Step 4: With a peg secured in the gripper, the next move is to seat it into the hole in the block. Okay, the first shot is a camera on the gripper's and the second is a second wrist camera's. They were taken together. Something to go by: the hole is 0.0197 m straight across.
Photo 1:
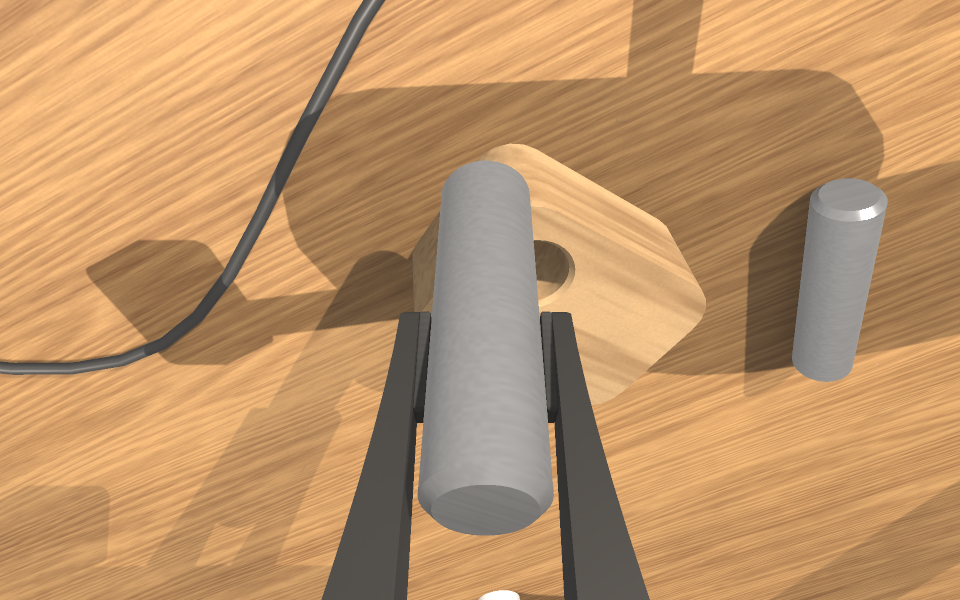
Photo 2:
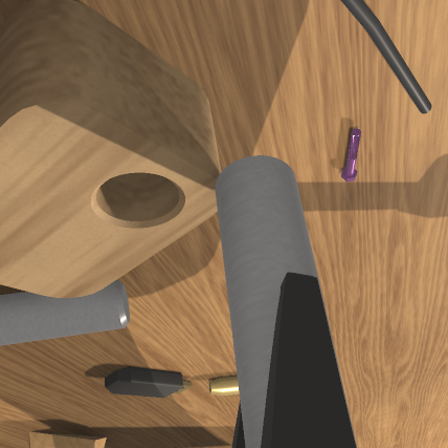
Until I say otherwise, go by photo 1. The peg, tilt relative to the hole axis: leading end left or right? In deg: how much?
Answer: 7° right
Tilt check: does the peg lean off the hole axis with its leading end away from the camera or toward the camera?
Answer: Toward
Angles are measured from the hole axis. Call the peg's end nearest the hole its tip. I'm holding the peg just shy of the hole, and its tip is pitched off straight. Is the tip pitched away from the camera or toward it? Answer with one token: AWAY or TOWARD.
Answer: TOWARD
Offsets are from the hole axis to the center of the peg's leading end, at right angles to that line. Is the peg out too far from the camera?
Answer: No
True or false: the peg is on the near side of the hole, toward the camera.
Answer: True
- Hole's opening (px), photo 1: x=531, y=275
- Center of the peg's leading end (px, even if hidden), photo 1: x=485, y=192
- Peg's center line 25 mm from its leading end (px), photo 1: x=485, y=270
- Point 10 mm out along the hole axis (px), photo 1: x=538, y=302
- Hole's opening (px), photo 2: x=139, y=202
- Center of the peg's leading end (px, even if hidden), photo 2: x=254, y=180
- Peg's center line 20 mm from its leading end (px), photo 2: x=266, y=245
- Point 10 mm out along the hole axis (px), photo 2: x=142, y=237
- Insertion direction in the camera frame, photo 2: [-0.18, -0.88, 0.43]
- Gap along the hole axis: 1 mm
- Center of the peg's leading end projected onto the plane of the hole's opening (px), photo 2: x=253, y=176
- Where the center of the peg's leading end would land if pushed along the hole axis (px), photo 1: x=485, y=189
